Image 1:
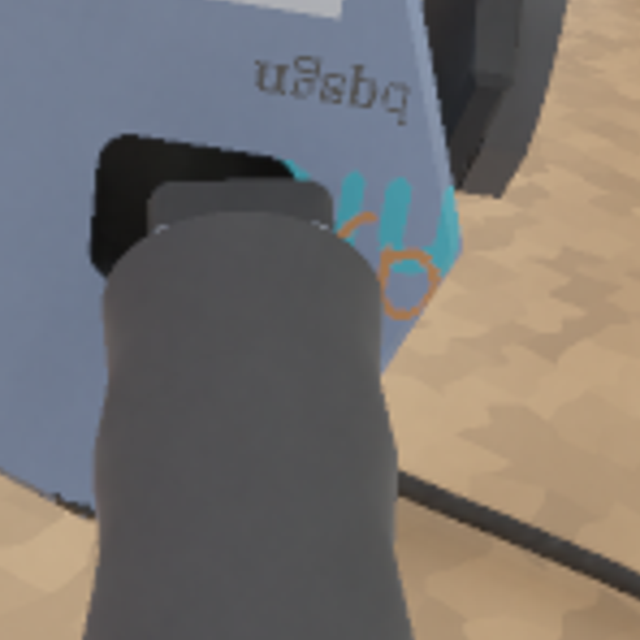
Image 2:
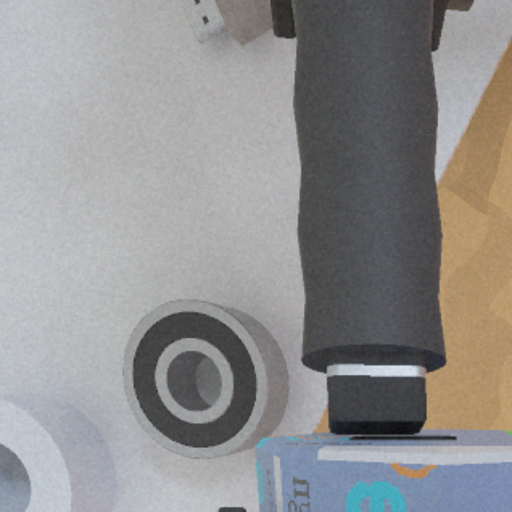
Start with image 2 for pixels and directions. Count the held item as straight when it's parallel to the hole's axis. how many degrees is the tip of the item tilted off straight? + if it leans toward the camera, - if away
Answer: +15.2°
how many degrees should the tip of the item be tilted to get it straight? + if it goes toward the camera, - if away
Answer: -15.2°
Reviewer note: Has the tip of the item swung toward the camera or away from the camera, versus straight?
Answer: The tip has swung 15.2° toward the camera.
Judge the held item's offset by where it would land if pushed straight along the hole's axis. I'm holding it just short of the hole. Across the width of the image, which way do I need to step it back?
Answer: To the right.
